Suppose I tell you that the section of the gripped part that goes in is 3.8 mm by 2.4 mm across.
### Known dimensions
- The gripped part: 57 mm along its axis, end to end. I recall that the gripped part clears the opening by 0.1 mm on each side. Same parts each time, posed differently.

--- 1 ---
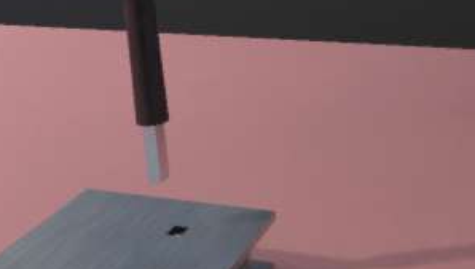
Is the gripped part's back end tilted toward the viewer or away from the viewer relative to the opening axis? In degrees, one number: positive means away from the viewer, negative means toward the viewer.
2
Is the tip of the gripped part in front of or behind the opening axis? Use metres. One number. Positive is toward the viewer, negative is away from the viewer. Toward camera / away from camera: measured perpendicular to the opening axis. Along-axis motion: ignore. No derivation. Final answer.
-0.0023
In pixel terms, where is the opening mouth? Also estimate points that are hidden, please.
(177, 230)
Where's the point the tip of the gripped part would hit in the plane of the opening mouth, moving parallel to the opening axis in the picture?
(161, 226)

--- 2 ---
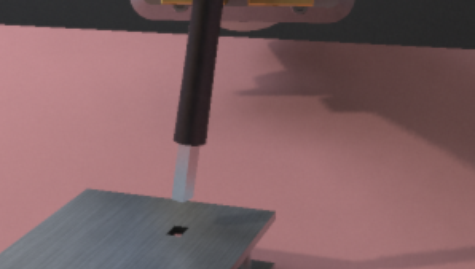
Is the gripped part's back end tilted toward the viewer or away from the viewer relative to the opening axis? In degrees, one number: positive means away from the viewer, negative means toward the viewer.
3
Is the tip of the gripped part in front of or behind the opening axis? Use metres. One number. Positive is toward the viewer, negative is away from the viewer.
-0.0026
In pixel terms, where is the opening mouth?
(177, 230)
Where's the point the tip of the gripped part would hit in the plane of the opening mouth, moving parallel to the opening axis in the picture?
(183, 225)

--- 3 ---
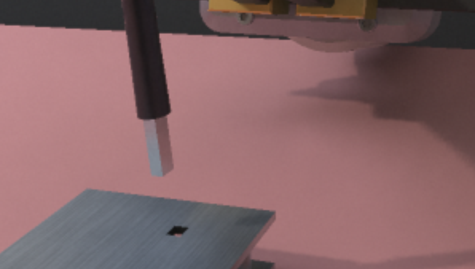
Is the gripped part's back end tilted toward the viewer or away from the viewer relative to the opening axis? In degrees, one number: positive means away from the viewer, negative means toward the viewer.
-1
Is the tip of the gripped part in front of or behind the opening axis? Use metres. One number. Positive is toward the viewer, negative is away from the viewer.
-0.0010
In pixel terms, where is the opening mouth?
(177, 230)
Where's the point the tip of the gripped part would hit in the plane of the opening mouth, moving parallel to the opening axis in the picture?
(165, 229)

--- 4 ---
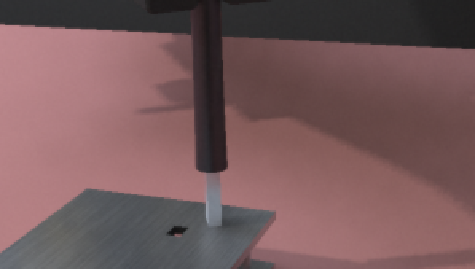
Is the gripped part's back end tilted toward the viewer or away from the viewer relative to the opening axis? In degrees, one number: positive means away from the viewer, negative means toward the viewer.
0
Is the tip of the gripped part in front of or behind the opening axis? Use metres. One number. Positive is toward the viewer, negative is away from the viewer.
-0.0029
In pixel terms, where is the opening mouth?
(177, 230)
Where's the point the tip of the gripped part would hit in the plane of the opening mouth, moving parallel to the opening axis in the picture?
(213, 223)

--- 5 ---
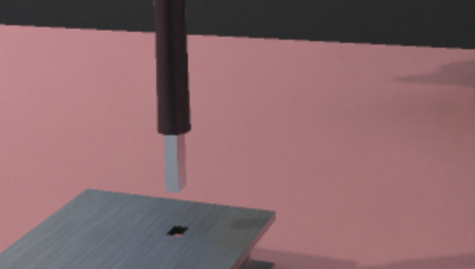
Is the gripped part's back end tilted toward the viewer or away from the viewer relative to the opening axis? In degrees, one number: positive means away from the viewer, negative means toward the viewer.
0
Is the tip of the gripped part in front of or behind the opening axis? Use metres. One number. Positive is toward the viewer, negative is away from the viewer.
0.0000
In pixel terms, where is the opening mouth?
(177, 230)
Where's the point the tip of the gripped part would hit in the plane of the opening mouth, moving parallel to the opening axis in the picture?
(177, 230)

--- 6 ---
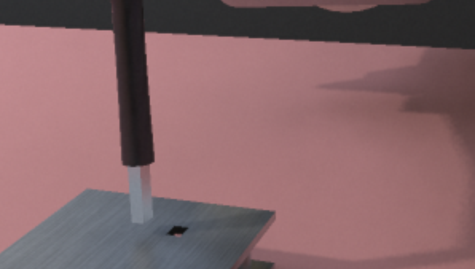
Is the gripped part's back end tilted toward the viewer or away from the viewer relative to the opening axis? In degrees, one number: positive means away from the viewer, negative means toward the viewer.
4
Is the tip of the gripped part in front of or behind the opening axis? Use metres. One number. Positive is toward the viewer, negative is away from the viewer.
0.0001
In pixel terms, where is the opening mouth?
(177, 230)
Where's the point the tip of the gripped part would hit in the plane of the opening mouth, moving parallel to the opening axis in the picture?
(143, 232)

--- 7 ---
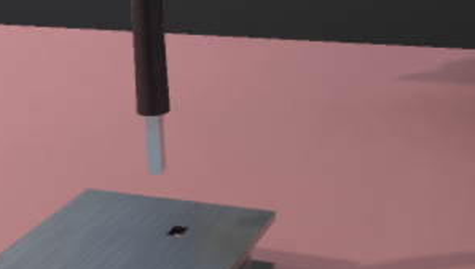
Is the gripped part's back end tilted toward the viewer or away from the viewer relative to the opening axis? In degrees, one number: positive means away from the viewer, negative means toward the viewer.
0
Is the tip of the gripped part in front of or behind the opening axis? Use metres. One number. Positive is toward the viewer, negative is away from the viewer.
-0.0001
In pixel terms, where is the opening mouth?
(177, 230)
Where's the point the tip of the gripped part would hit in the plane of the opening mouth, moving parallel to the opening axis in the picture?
(159, 231)

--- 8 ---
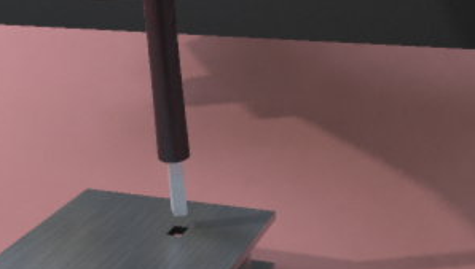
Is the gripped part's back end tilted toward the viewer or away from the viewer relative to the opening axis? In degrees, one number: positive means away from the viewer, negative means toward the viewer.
-2
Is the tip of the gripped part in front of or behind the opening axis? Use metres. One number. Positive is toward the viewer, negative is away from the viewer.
-0.0019
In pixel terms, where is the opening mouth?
(177, 230)
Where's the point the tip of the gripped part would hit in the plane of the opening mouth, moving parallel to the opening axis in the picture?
(179, 226)
